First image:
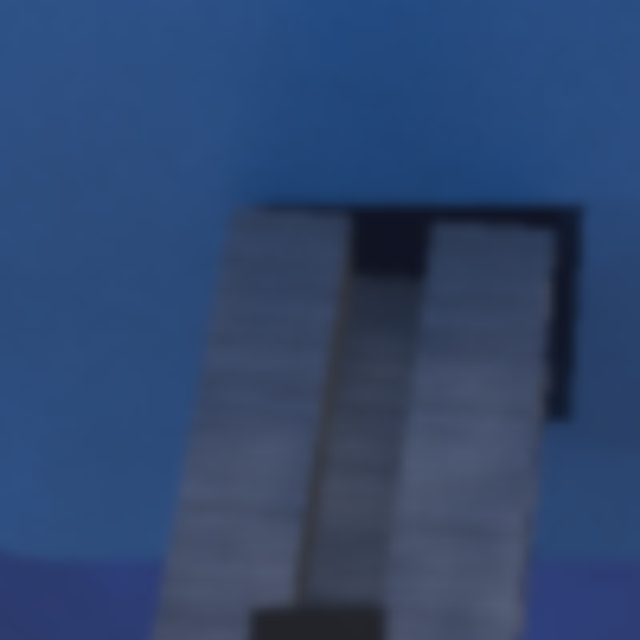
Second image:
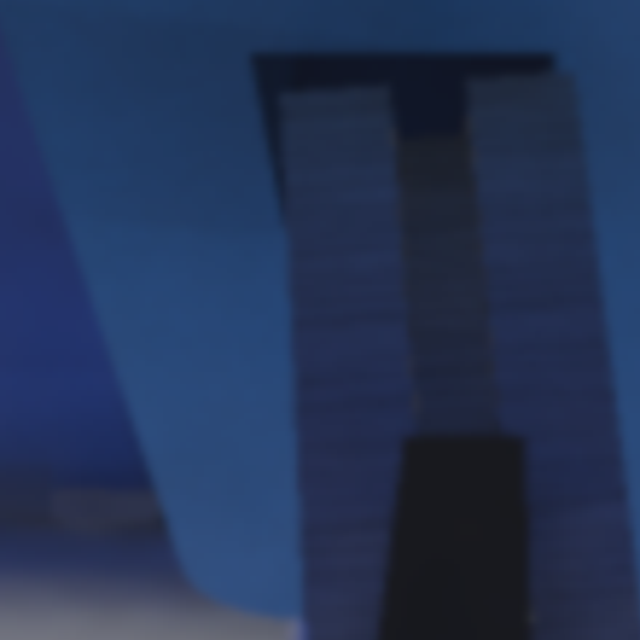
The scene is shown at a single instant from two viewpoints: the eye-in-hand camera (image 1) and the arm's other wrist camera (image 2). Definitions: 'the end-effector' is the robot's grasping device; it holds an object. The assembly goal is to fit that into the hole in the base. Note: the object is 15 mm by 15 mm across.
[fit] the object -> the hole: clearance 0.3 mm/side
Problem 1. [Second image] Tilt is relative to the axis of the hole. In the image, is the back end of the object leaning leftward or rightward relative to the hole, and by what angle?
Rightward, 5°
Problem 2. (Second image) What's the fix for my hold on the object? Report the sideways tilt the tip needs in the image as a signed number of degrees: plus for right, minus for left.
5°
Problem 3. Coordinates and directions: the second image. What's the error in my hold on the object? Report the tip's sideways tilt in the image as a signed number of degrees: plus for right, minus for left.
-5°
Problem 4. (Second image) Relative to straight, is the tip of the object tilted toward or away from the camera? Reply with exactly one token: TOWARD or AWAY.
AWAY
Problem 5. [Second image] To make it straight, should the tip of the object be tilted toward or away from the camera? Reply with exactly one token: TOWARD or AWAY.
TOWARD
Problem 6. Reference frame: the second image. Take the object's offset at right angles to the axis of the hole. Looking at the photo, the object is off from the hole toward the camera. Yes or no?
No
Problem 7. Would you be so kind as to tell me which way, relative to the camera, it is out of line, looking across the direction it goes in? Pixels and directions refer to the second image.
Away from the camera
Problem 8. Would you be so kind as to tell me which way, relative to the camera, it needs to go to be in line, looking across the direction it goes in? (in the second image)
Toward the camera
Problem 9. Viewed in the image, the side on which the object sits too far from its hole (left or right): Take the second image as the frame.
Right
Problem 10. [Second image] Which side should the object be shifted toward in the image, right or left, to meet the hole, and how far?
Left, 1.3 mm
